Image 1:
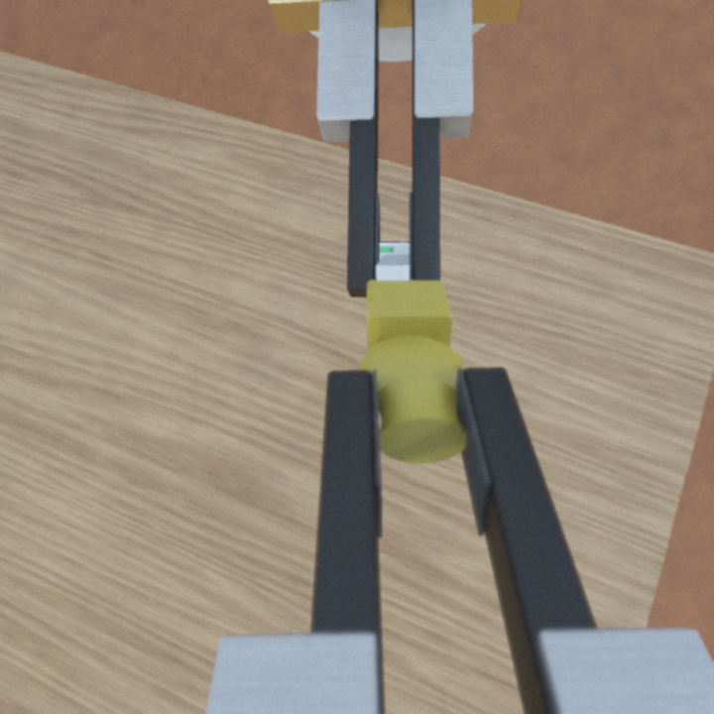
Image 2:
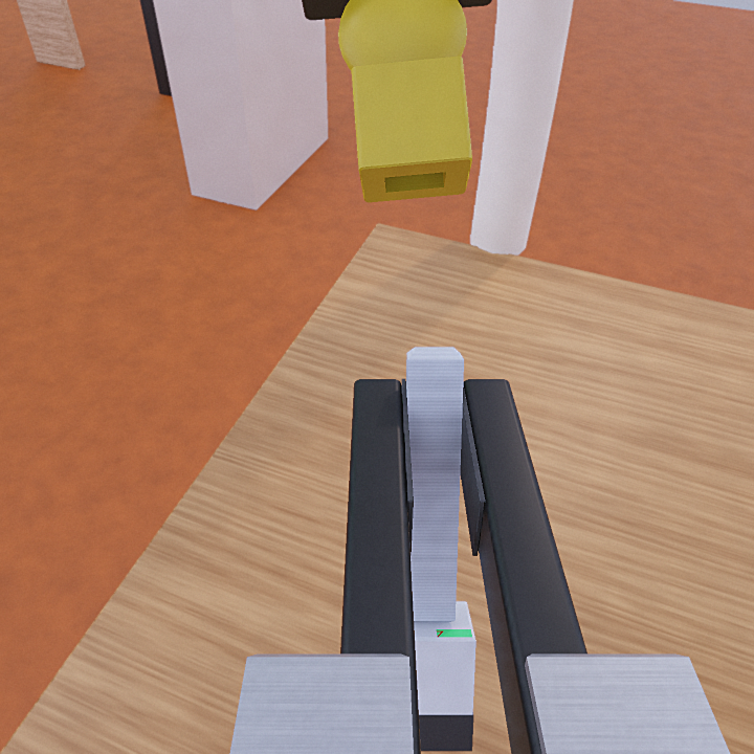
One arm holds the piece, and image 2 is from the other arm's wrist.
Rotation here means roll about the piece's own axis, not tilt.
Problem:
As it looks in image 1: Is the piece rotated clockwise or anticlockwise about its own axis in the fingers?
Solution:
Clockwise
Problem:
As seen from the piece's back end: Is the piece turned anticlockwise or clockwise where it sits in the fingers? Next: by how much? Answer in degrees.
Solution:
Clockwise, 2°
